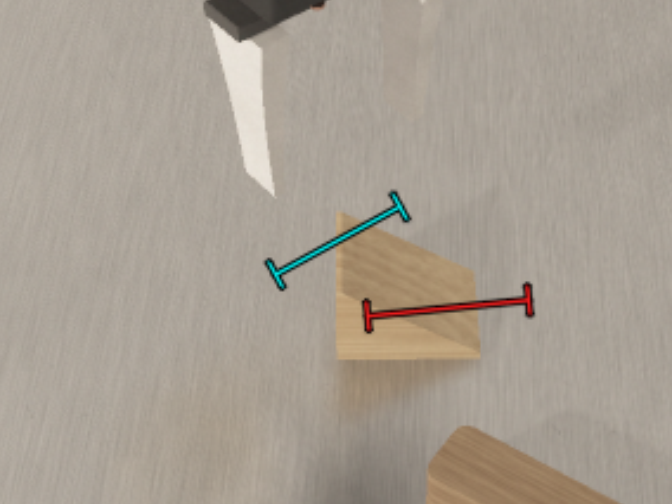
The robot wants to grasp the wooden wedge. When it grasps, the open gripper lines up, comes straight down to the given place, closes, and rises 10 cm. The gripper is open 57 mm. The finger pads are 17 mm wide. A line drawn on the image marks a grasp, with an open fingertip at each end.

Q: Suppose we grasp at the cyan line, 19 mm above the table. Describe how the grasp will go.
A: It slips out as the fingers close.
